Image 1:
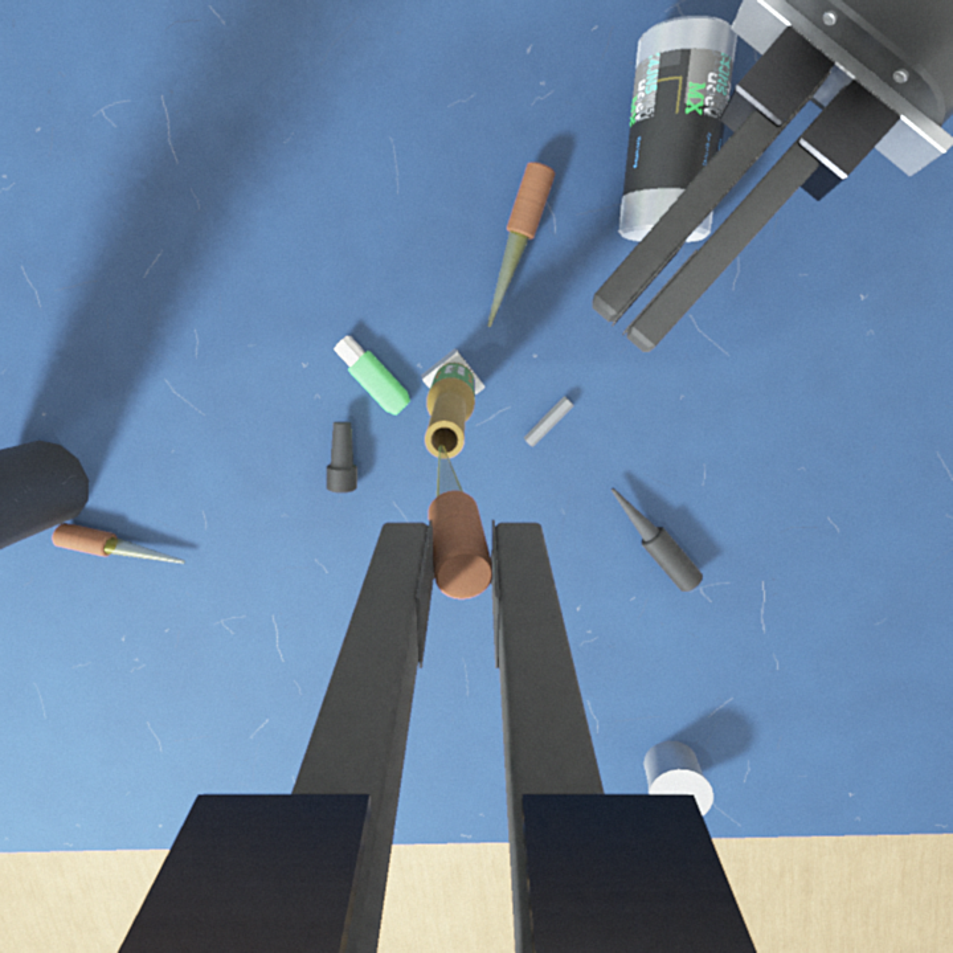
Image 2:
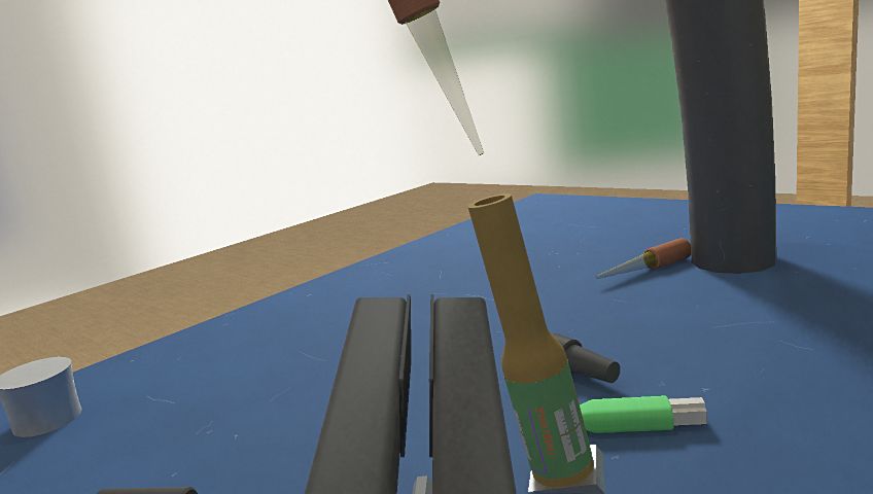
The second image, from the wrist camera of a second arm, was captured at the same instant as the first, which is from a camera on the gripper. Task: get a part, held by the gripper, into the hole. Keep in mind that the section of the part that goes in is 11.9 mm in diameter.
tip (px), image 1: [441, 448]
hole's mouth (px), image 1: [444, 440]
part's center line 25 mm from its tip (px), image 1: [446, 473]
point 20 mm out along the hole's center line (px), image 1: [442, 454]
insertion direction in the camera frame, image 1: [0.00, -0.35, 0.94]
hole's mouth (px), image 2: [489, 200]
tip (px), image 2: [481, 154]
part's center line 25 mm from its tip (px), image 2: [454, 92]
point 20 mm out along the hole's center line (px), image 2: [475, 150]
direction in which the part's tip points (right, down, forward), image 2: [0.42, 0.88, 0.22]
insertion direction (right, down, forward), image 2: [0.28, 0.93, 0.22]
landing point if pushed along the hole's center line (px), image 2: [493, 200]
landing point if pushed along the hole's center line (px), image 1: [443, 435]
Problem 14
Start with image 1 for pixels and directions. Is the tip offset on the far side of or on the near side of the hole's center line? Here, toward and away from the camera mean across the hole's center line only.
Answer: near side
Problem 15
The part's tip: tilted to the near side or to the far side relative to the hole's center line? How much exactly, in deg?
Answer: 3 degrees to the near side
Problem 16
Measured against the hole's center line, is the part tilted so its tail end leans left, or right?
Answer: right
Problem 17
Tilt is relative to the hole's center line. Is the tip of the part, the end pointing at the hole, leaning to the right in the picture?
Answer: No
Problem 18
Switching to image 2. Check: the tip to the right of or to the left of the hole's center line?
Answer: right
